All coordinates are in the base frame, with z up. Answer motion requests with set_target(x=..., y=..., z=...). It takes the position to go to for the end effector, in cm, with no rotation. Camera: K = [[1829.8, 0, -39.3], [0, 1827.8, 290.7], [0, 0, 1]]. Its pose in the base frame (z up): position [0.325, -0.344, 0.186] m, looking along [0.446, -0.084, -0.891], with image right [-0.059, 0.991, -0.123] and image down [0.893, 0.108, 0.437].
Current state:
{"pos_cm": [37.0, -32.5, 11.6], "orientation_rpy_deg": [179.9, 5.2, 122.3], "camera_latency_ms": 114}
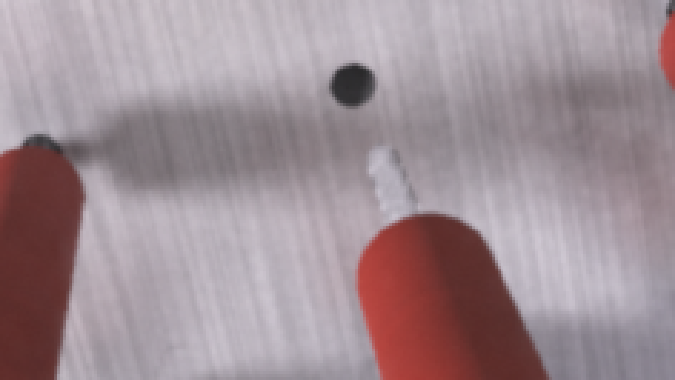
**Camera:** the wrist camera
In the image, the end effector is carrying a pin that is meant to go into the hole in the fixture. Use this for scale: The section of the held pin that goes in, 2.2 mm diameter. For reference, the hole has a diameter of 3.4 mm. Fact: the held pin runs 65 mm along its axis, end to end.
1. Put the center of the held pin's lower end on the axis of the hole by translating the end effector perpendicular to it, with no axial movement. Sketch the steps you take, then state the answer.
Now at [37.0, -32.5, 11.6]
Move by [0.0, -0.1, 0.0]
x: 37.0 + 0.0 = 37.0
y: -32.5 - 0.1 = -32.6
z: 11.6 + 0.0 = 11.6
So: set_target(x=37.0, y=-32.6, z=11.6)
